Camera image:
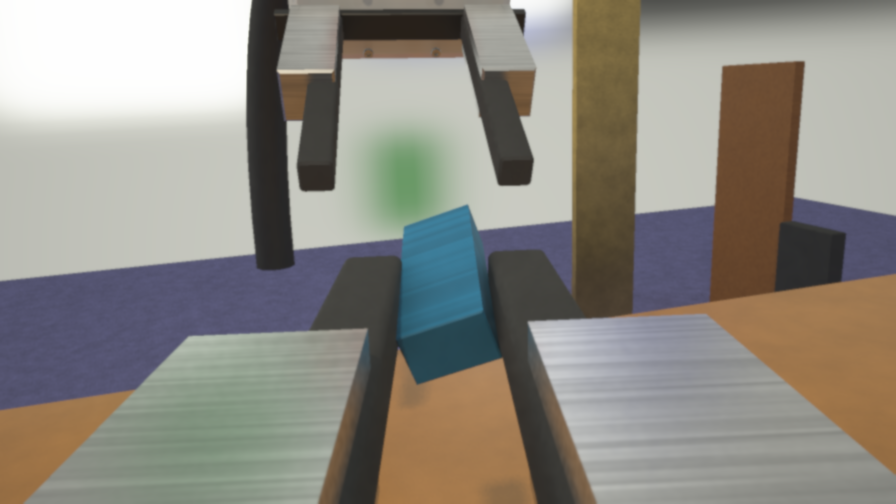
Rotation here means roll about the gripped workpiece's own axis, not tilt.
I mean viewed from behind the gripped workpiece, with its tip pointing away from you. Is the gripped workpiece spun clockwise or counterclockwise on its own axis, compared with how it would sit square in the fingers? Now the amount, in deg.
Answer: Counterclockwise, 18°

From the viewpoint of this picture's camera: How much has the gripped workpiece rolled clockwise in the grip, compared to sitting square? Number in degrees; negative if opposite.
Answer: -18

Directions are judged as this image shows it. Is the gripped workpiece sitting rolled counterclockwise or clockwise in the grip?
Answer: Counterclockwise
